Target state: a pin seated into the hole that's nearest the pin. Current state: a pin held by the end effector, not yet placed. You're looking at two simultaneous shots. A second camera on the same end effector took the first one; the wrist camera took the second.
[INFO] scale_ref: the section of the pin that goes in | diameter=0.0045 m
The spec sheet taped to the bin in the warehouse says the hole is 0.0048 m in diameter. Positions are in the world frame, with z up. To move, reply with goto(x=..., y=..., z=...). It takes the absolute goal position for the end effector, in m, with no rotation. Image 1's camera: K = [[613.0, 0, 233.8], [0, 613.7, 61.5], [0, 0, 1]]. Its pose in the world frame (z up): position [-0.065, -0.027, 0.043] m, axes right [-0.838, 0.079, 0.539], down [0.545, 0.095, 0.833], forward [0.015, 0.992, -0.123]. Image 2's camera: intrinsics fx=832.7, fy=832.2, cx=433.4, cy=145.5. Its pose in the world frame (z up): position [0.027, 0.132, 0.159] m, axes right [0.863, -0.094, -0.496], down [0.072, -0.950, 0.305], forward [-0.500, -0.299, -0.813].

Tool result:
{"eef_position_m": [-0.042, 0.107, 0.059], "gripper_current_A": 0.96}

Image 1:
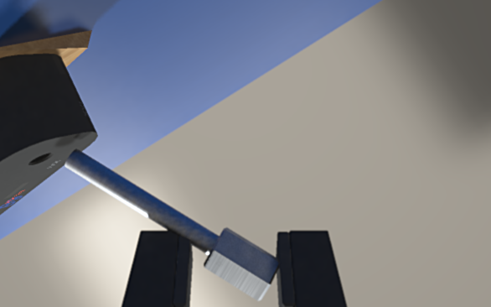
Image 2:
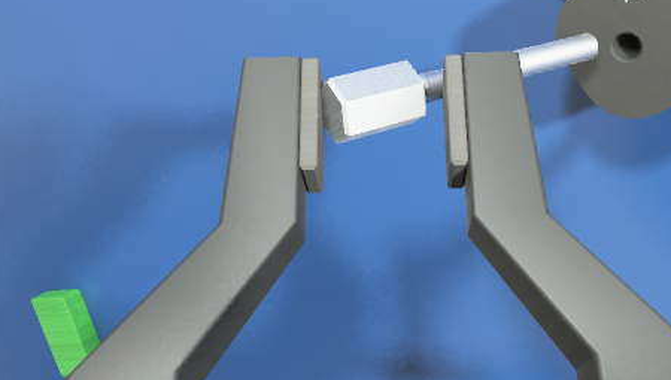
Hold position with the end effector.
goto(x=-0.042, y=0.107, z=0.059)
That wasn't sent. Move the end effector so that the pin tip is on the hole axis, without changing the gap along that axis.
goto(x=-0.036, y=0.106, z=0.058)
